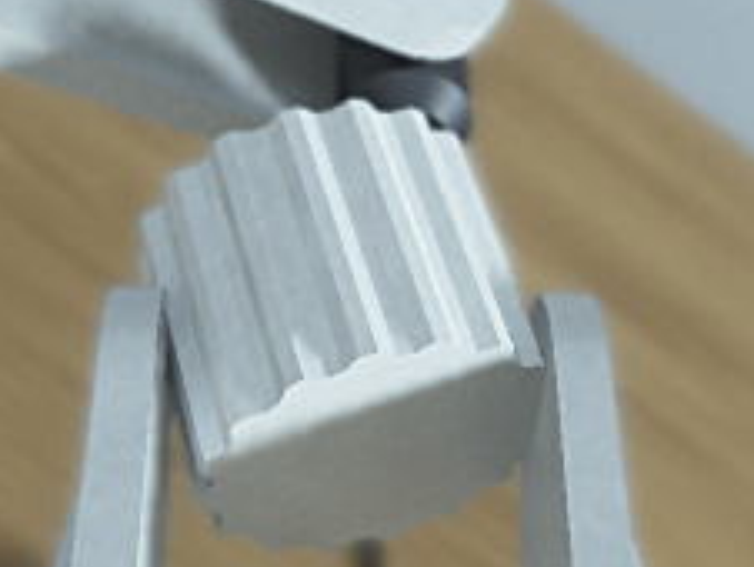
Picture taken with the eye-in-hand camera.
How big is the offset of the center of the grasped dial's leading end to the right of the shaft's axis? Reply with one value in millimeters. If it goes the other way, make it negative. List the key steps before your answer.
Leading end at [305, 216], shaft at [405, 141]
Gap along the axis ≈ 6.7 mm
Pushed straight on, it lands at [306, 138]
Its miss has a component of 98.9 px left
Scale that way ≈ 17.16 px/mm
Offset = 98.9 / 17.16 = 5.8 mm
So: -5.8
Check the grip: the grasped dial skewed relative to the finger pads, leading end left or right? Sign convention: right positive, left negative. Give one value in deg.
-15
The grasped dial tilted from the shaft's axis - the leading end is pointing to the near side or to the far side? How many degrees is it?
10° to the near side
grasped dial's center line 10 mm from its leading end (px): [353, 365]
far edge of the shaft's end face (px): [405, 173]
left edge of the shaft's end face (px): [362, 141]
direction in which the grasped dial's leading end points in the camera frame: [-0.28, -0.73, 0.63]
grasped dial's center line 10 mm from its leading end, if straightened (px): [302, 350]
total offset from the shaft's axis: 5.8 mm
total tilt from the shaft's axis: 18°
